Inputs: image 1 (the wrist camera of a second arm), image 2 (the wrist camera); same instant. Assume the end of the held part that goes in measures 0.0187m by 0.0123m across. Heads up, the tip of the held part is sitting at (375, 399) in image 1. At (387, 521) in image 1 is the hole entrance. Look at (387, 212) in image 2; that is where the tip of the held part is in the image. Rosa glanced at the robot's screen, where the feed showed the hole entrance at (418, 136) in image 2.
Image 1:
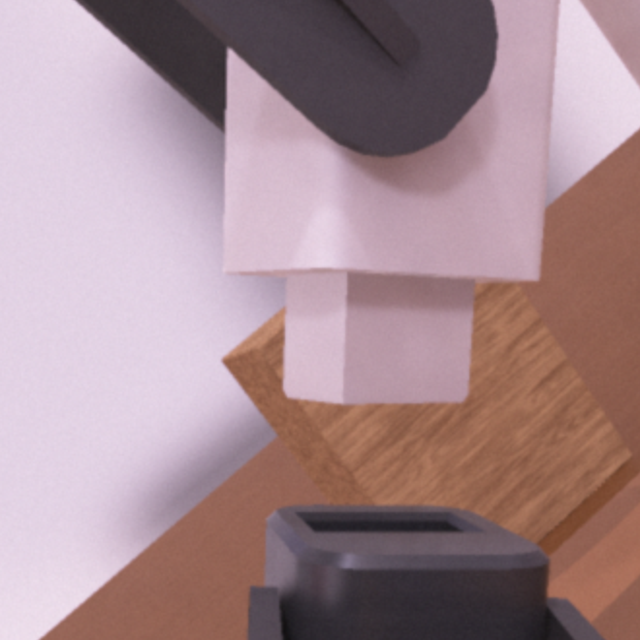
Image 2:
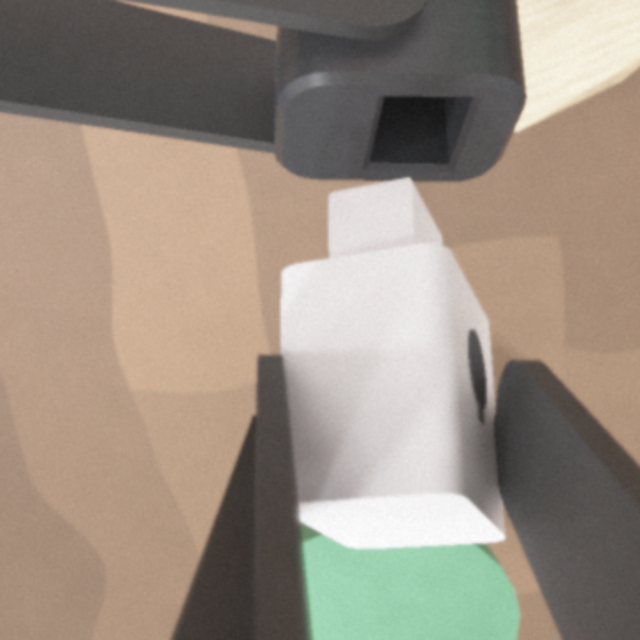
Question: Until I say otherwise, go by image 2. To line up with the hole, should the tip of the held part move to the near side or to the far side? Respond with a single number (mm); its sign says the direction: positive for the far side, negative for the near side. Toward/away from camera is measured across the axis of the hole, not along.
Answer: 4.9

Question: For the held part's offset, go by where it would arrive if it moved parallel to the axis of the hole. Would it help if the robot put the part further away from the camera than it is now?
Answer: Yes
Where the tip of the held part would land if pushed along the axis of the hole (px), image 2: (383, 122)

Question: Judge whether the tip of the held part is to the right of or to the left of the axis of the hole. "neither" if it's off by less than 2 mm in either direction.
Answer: Left

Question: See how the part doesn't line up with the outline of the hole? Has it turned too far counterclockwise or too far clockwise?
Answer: counterclockwise

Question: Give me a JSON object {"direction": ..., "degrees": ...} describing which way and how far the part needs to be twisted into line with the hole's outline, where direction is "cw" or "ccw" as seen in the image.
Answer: {"direction": "cw", "degrees": 24}
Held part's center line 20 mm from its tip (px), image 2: (391, 335)
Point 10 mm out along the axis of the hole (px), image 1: (390, 445)

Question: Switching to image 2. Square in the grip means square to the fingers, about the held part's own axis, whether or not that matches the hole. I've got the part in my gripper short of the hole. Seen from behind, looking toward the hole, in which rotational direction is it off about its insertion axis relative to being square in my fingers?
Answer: Counter-clockwise

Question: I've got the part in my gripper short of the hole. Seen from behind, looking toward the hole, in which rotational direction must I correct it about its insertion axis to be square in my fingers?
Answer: Clockwise
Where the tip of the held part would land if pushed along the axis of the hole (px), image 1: (368, 530)
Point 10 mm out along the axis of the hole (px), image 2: (421, 190)
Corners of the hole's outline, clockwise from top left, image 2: (384, 99), (474, 101), (448, 169), (368, 167)
